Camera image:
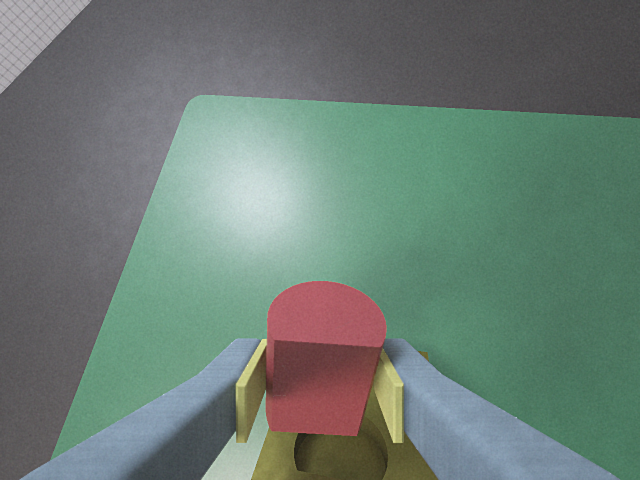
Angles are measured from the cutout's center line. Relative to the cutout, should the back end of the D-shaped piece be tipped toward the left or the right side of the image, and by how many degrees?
Toward the left side, 6 degrees
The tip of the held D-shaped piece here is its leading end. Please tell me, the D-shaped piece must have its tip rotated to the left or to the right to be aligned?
To the right.
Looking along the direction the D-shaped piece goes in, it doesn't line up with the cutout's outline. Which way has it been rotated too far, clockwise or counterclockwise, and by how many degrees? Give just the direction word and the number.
counterclockwise 11
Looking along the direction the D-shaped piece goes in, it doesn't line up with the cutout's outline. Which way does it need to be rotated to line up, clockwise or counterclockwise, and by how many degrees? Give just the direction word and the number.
clockwise 11
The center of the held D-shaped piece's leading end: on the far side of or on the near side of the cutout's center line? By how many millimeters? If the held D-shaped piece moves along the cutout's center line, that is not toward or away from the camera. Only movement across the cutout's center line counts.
1 mm to the near side
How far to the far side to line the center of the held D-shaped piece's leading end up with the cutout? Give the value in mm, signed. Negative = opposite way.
+1
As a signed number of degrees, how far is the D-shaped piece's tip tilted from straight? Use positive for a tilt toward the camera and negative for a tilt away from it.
-5°
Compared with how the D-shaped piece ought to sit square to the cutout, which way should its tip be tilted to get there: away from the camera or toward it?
Toward it
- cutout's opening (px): (340, 449)
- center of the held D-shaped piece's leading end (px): (314, 405)
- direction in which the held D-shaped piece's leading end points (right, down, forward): [-0.09, 0.86, 0.50]
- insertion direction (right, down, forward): [0.00, 0.91, 0.42]
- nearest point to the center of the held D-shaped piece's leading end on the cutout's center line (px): (342, 405)
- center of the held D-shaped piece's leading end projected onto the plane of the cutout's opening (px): (315, 449)
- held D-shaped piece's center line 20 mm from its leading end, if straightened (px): (314, 359)
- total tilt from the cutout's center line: 8°
